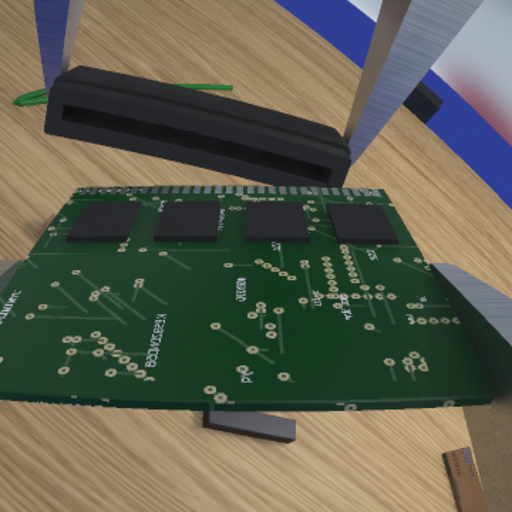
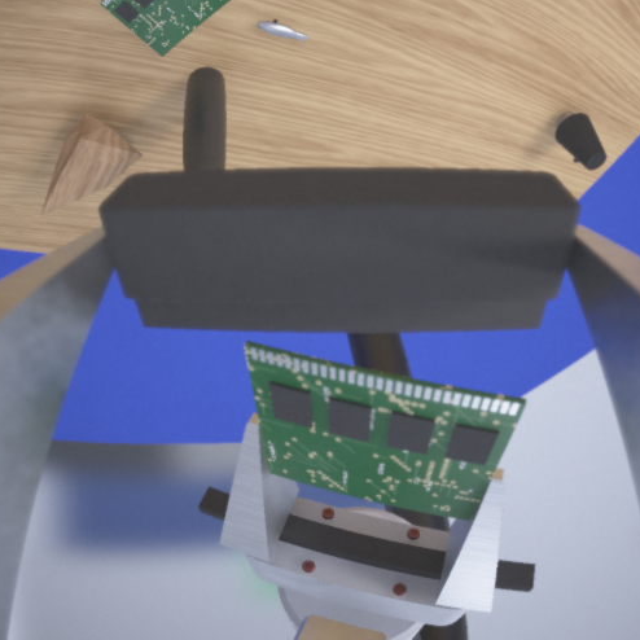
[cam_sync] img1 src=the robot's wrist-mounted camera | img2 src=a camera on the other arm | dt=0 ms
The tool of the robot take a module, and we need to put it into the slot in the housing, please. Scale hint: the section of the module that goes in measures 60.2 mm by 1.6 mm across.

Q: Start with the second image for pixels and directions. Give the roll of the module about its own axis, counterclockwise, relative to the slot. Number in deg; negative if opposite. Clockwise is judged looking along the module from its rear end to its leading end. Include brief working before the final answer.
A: Across its leading end, its midline runs from (249, 342) to (522, 400)
Matched to the slot, that would run from (238, 368) to (517, 371)
So it's rolled about 15° counterclockwise
=> +15
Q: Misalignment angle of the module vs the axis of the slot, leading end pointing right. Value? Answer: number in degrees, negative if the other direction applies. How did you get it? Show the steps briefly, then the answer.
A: Leading end at (380, 373)
50 mm back along its center line: (369, 488)
If it were straight, that would be at (374, 493)
The difference has a component of 5.3 px left
At about 3.59 px/mm, that's 5.3 / 3.59 = 1.5 mm
Its rear end leans asin(1.5 / 50) = 2° that way, so its leading end points right
=> +2
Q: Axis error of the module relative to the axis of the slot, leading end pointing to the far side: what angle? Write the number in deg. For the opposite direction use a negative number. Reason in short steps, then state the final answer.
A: Leading end at (380, 373)
50 mm back along its center line: (369, 488)
If it were straight, that would be at (374, 493)
The difference has a component of 4.4 px to the far side
At about 3.0 px/mm, that's 4.4 / 3.0 = 1.5 mm
Its rear end leans asin(1.5 / 50) = 2° that way, so its leading end points to the near side
=> -2
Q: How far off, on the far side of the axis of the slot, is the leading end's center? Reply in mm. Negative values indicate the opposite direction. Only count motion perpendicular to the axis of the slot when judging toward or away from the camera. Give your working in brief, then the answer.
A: The second image: leading end at (380, 373), slot at (339, 311)
The first image: leading end at (229, 189), slot at (197, 142)
Let g be the gap along the axis, d the offset away from the second image's camera, and s the offset to the right in the second image
s ≈ 7.8 mm
In the second image it looks 13.0 mm out along the axis: 0.77 g - 0.63 d + 0.04 s = 13.0
In the first image it looks 7.6 mm out along the axis: 0.28 g + 0.96 d + 0.04 s = 7.6
Solving: g = 18.3 mm, d = 2.2 mm
=> +2.2
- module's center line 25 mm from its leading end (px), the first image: (223, 252)
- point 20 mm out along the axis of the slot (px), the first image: (191, 171)
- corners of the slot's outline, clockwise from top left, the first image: (63, 105), (332, 169), (326, 184), (60, 120)
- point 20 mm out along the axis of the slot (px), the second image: (341, 387)
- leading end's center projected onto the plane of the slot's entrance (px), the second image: (384, 303)
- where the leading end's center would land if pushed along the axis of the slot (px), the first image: (228, 160)
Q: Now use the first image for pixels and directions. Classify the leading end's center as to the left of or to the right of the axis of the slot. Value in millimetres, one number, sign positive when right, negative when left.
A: +7.4
